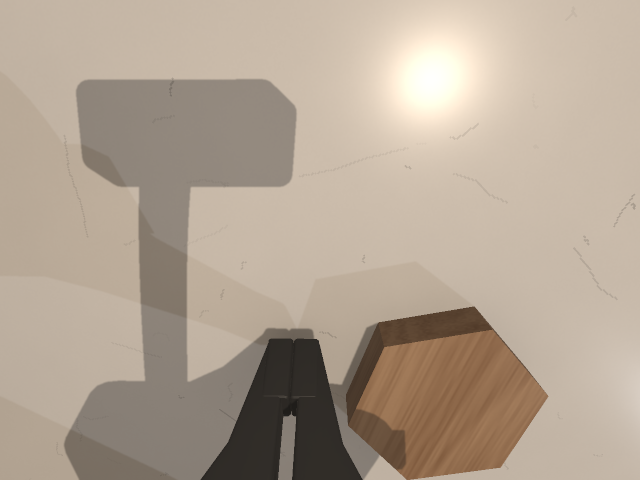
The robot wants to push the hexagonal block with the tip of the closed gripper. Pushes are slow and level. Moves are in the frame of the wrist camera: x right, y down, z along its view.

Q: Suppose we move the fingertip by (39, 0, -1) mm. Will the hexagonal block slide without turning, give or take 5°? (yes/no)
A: no
